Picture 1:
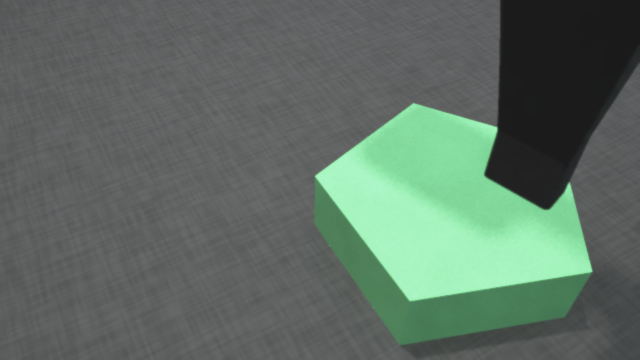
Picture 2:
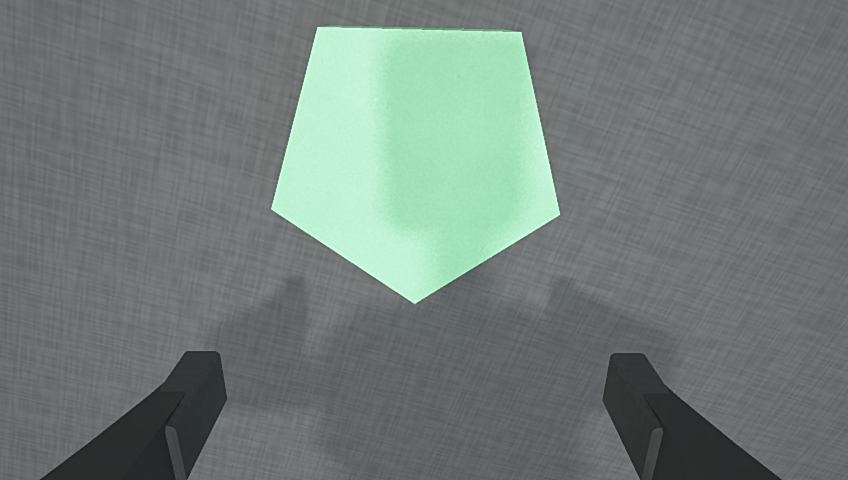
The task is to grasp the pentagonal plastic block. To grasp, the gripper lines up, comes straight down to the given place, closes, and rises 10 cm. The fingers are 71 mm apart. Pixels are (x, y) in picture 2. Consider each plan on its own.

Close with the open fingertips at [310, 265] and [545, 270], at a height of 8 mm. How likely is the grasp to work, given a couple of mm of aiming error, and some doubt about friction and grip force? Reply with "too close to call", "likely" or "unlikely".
unlikely

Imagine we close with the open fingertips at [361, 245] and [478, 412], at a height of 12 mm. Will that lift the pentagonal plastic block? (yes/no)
no

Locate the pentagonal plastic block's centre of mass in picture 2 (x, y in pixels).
[417, 156]

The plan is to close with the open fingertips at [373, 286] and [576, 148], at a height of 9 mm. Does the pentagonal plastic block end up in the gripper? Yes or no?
Yes

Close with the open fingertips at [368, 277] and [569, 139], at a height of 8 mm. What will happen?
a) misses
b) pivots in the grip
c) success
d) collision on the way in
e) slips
c

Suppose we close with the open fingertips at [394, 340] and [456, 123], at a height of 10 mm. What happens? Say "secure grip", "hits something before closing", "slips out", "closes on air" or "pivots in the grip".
hits something before closing
